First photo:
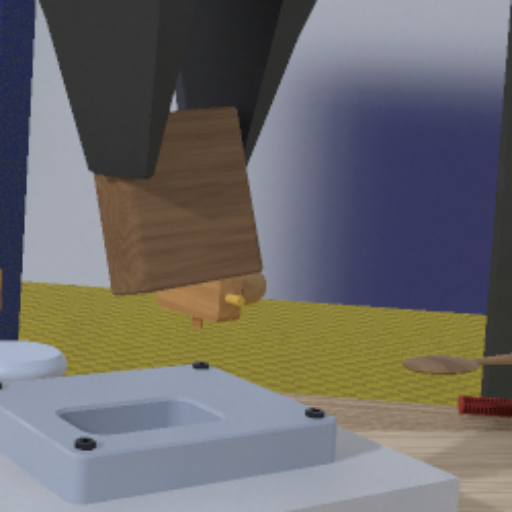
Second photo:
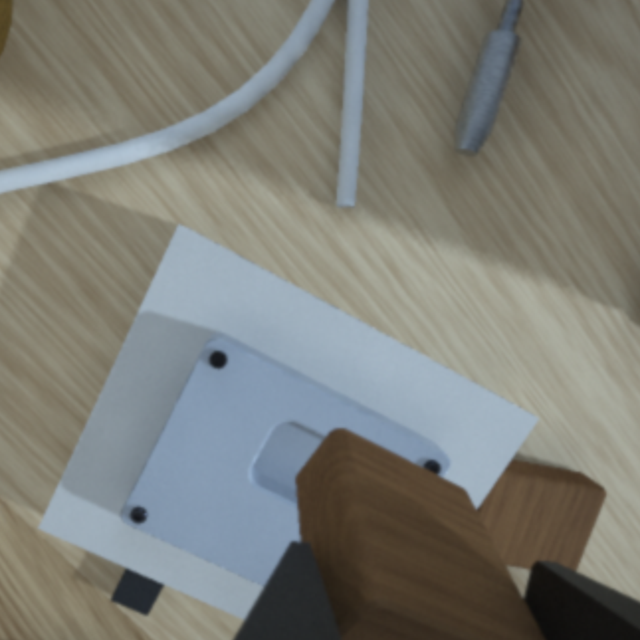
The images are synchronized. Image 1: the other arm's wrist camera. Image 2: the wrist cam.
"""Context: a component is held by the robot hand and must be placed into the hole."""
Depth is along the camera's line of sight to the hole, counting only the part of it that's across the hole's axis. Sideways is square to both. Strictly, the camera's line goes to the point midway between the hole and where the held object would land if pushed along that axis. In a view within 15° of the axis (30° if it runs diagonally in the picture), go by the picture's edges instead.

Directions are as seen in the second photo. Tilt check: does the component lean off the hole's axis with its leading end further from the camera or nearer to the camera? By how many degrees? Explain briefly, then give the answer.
If it were straight, the component would be seen about 28° from end-on
It's seen about 42° from end-on
Its back end leans 42 - 28 = 14° further from the camera, so its leading end points nearer to the camera
Answer: 14 degrees nearer
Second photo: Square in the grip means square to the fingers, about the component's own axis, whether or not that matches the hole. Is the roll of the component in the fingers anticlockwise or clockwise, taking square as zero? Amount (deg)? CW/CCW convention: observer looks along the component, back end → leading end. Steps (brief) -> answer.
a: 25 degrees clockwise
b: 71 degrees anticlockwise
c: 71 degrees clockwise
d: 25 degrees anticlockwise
Across its leading end, its midline runs from (360, 509) to (404, 459)
Square in the fingers, that would run from (374, 512) to (389, 455)
So it's rolled about 25° clockwise
Answer: a
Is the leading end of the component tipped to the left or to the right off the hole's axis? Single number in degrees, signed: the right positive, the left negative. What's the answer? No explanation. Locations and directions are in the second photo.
5
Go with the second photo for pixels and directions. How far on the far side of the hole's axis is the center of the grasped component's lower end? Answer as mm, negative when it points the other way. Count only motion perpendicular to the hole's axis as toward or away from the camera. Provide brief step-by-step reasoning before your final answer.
The second photo: leading end at (381, 485), hole at (323, 478)
The first photo: leading end at (188, 284), hole at (141, 414)
Let g be the gap along the axis, d the offset away from the second photo's camera, and s the offset to the right in the second photo
s ≈ 13.2 mm
In the second photo it looks 4.5 mm out along the axis: 0.43 g + 0.9 d - 0.09 s = 4.5
In the first photo it looks 32.4 mm out along the axis: 0.96 g + 0.04 d - 0.28 s = 32.4
Solving: g = 38.1 mm, d = -11.9 mm
Answer: -11.9
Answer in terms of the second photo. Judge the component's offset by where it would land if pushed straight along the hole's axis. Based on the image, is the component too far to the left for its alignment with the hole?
No
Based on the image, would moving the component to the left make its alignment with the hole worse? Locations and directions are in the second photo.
No
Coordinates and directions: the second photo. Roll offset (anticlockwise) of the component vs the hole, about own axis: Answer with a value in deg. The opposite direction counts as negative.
-2
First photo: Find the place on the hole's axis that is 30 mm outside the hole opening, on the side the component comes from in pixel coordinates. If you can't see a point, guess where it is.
(147, 302)
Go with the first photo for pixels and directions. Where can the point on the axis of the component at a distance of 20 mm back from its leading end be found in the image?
(176, 205)
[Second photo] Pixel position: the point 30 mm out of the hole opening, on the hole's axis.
(337, 531)
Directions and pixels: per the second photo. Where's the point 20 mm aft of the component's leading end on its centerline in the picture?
(403, 555)
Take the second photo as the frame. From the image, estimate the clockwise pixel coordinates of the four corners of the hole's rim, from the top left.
(280, 416), (402, 477), (363, 537), (245, 480)
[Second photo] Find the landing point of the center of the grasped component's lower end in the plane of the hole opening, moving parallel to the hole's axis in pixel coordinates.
(352, 428)
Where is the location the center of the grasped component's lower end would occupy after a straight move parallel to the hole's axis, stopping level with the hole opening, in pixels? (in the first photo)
(179, 433)
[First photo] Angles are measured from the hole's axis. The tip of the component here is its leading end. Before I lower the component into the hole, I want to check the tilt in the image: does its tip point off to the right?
Yes
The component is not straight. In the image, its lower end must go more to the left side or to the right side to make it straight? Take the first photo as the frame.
left
